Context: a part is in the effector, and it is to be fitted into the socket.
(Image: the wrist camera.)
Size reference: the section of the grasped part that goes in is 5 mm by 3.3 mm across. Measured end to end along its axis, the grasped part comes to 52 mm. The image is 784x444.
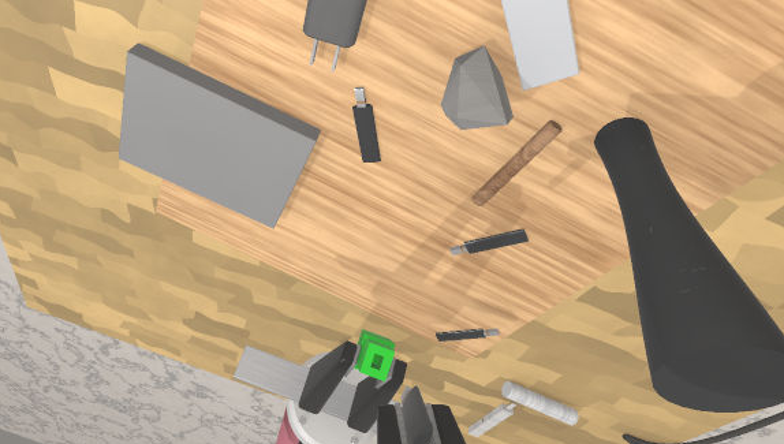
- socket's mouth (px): (377, 361)
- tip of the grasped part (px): (407, 393)
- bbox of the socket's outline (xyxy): [370, 353, 384, 370]
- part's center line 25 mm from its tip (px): (412, 413)
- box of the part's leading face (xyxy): [400, 385, 414, 401]

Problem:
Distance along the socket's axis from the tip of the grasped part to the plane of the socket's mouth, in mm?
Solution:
Hard to tell from nearly end-on: roughly 3 to 24 mm. A look from the side would settle it.
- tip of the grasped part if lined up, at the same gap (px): (381, 369)
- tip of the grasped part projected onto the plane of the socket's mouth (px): (401, 383)

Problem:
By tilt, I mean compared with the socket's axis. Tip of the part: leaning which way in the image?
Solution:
Right

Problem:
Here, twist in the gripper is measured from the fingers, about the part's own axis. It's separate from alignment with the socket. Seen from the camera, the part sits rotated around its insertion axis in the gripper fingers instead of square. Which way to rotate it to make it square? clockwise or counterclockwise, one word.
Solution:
counterclockwise

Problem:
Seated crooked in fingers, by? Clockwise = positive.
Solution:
+28°

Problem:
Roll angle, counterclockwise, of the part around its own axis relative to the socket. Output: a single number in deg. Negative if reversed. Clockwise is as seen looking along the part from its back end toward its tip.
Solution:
-7

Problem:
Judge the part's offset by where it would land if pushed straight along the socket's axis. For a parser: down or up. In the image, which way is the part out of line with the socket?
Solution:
down
